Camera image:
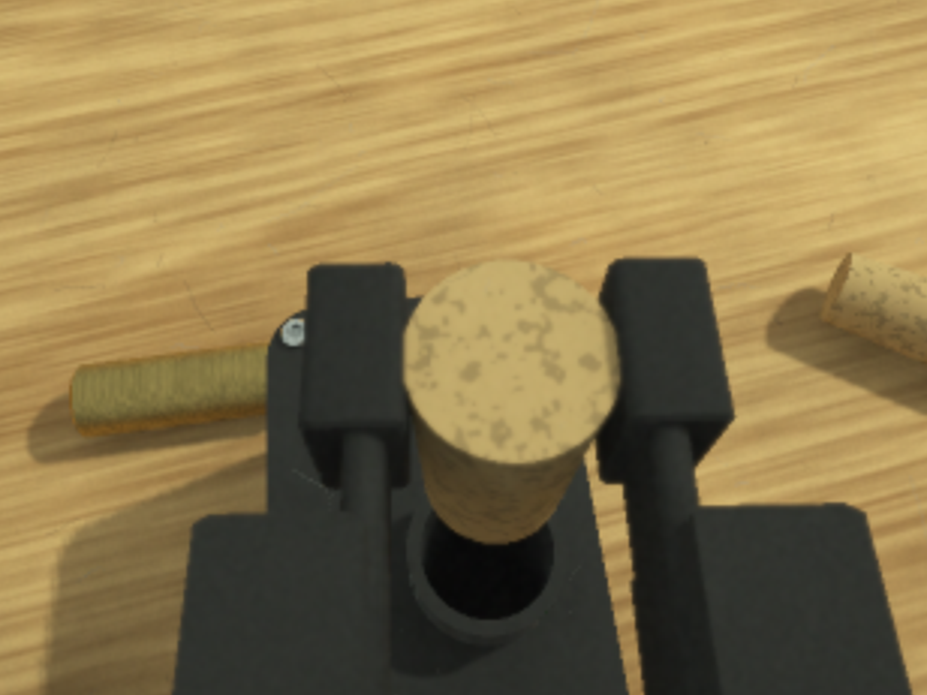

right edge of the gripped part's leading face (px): [563, 470]
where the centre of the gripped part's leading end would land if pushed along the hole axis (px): [486, 515]
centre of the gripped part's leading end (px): [493, 471]
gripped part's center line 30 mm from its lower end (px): [506, 384]
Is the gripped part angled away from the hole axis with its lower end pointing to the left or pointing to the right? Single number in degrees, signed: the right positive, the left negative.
0.0
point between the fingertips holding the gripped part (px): [501, 305]
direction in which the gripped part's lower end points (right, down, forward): [0.01, 0.52, 0.86]
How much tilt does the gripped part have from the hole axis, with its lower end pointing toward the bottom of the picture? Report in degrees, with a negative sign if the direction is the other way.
0.0
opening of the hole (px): [486, 548]
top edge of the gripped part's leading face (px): [491, 404]
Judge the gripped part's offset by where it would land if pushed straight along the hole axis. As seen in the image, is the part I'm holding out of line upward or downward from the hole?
upward
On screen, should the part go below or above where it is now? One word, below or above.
below
